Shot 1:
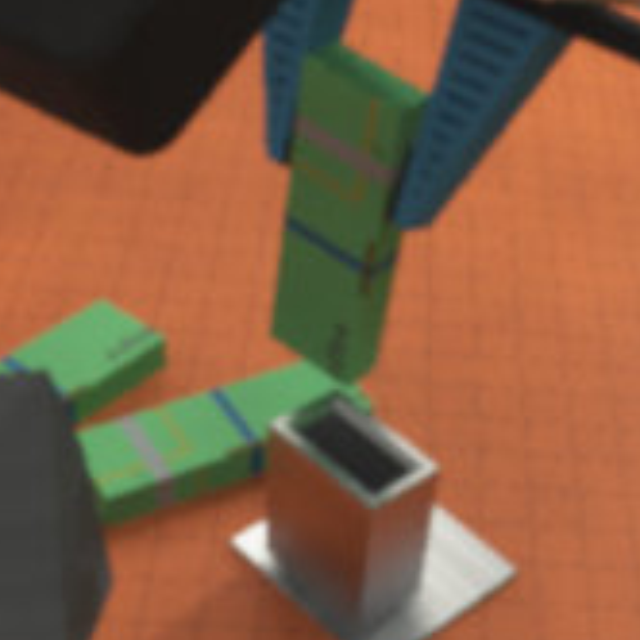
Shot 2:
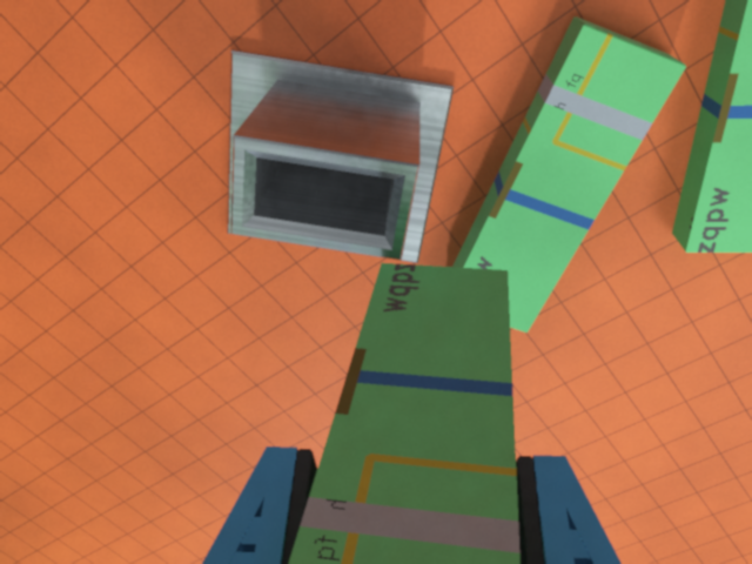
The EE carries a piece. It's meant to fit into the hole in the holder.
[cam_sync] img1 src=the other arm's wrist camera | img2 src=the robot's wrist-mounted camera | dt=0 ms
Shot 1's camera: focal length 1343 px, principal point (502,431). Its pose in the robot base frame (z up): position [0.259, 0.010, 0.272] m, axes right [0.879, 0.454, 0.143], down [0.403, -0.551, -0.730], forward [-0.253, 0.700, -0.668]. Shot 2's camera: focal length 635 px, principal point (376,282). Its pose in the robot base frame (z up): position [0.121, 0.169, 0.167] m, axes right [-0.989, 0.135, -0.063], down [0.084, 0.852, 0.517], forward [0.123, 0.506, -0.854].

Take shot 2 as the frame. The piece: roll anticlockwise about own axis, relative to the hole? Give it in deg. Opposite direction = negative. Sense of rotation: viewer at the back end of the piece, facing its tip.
9

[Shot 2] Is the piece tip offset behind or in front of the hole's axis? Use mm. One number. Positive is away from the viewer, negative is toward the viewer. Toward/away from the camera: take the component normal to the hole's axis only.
15.6

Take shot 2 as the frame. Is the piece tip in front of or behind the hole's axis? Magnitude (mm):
behind, 15.6 mm

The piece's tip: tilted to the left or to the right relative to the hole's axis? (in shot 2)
right

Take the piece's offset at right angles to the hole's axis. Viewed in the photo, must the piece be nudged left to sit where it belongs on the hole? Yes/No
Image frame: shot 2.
Yes

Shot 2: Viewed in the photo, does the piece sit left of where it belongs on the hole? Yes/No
No
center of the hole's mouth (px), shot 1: (354,445)
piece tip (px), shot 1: (322,352)
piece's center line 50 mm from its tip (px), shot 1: (348,196)
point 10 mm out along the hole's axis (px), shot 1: (357,414)
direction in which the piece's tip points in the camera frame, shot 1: [-0.21, 0.68, 0.70]
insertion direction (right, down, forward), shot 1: [-0.14, 0.73, 0.67]
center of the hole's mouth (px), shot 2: (321,201)
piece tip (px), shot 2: (442,288)
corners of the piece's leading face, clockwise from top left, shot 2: (381,261), (507,269), (503,314), (382,306)
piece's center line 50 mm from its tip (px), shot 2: (420,462)
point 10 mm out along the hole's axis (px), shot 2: (314,222)
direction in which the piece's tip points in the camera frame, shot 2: [0.16, -0.51, 0.85]
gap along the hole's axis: 3.1 mm
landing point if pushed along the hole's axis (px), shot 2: (442,281)
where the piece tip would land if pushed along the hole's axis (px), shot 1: (321,362)

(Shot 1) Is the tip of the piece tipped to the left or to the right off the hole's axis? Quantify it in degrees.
left, 4°

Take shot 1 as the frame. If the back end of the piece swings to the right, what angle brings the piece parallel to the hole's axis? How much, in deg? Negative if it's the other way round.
-4

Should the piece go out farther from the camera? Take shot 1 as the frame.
No

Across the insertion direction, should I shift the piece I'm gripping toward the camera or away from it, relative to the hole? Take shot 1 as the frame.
I should shift it toward the camera.
